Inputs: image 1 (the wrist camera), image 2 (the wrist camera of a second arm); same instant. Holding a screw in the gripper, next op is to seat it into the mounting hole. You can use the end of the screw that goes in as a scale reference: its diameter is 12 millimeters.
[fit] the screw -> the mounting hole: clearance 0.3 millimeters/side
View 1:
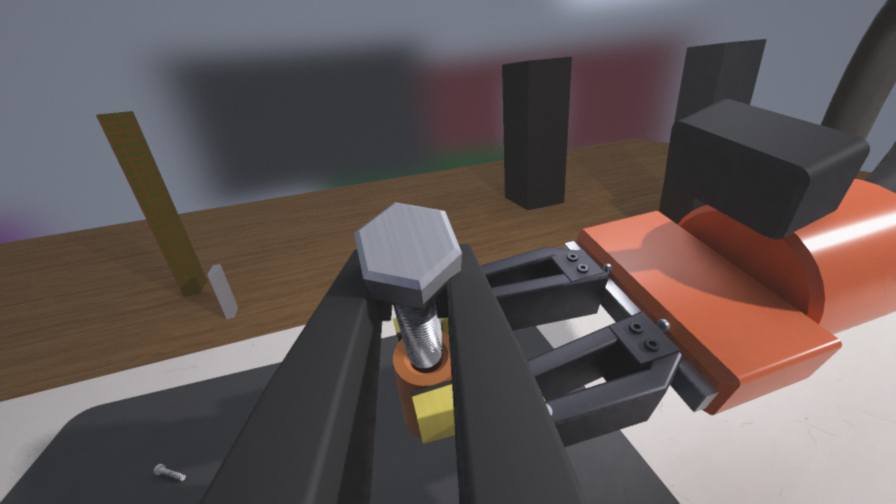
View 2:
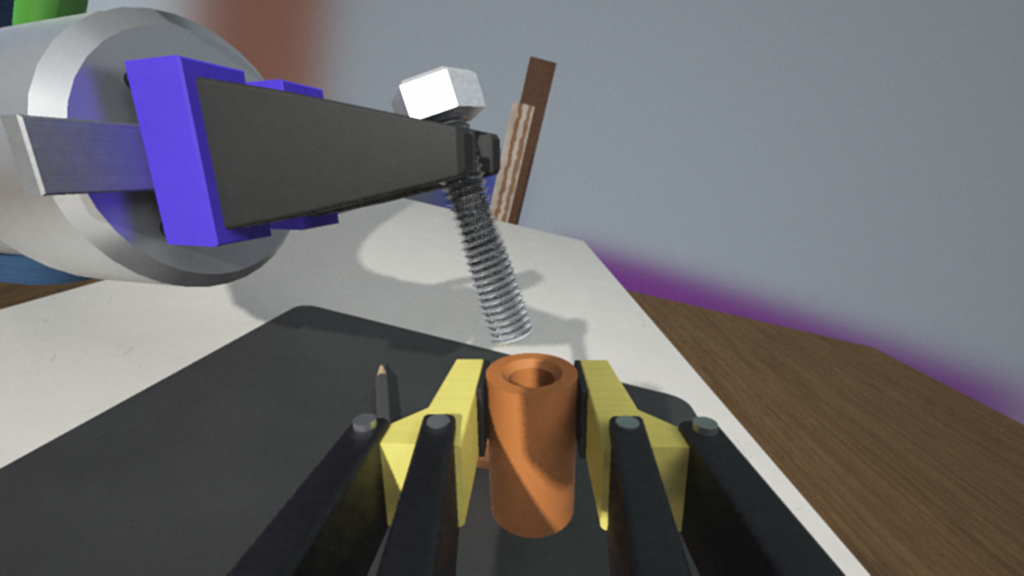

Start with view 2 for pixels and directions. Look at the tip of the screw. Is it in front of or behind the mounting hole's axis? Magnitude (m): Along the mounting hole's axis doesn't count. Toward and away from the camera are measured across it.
Behind, 0.001 m
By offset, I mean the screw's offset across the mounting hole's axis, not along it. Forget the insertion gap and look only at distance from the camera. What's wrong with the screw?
Too far from the camera.
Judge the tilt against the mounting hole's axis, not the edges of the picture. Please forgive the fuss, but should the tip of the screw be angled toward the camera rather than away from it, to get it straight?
No
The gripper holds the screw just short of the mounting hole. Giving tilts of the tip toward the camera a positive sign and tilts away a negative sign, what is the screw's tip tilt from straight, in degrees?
+4.6°
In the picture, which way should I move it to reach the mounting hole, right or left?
right
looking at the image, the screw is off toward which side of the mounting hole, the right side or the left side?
the left side
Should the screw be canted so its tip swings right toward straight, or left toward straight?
Left
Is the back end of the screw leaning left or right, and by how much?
Left, 16.3°
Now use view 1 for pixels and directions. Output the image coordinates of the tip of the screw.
(424, 351)
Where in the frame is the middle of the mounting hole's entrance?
(426, 355)
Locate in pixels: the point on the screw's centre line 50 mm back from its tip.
(412, 279)
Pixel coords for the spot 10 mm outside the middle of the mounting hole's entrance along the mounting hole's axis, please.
(424, 338)
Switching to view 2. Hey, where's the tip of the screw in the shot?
(512, 336)
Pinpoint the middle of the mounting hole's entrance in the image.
(531, 372)
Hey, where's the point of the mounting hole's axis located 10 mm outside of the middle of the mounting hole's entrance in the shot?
(531, 337)
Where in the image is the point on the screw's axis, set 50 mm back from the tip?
(452, 148)
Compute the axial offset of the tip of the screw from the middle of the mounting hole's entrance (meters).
0.010 m
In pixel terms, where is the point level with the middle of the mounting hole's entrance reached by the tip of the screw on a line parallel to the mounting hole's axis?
(513, 369)
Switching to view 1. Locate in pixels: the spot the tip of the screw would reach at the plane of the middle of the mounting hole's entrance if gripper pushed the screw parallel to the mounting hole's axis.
(426, 367)
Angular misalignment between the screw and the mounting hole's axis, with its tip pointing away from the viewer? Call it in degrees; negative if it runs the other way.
16.9
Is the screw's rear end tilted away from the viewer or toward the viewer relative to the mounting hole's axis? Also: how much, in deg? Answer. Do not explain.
Toward, 16.9 degrees
